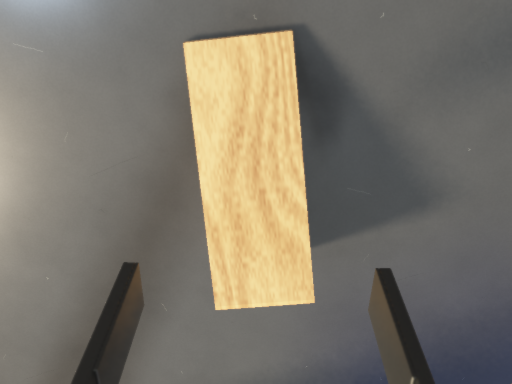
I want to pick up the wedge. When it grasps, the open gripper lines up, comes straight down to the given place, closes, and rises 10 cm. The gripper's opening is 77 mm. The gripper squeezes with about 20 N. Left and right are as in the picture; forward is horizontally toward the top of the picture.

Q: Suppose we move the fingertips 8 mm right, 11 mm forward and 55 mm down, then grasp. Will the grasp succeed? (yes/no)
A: yes
